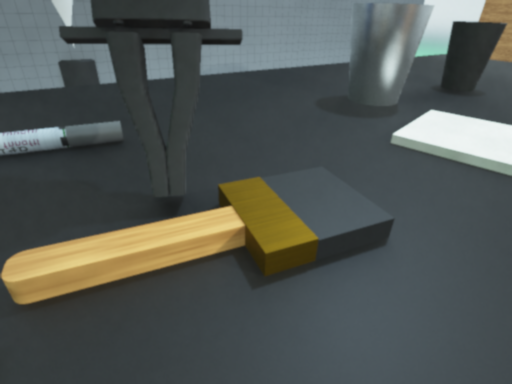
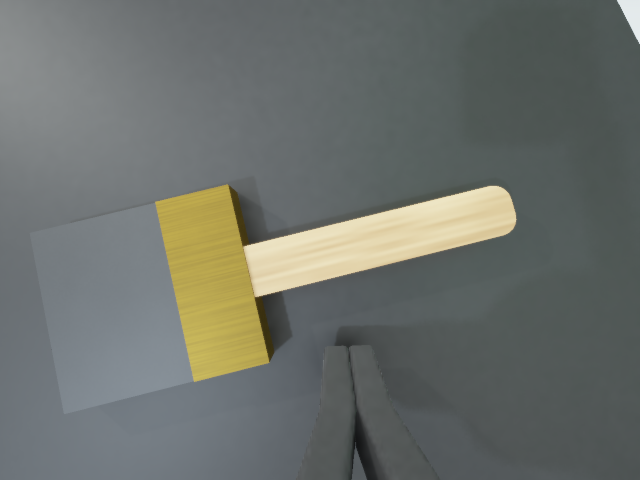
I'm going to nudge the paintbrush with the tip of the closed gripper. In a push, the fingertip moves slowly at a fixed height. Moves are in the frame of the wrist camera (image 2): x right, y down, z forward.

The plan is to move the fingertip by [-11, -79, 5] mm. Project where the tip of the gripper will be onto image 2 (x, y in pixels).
[317, 150]

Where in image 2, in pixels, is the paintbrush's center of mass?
[231, 276]

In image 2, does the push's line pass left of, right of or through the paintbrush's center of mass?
Right of it

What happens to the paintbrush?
It slides, and turns counterclockwise by about 40° (seen from above).

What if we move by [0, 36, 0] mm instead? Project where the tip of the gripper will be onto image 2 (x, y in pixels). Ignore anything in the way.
[348, 468]

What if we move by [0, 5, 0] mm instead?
[347, 381]
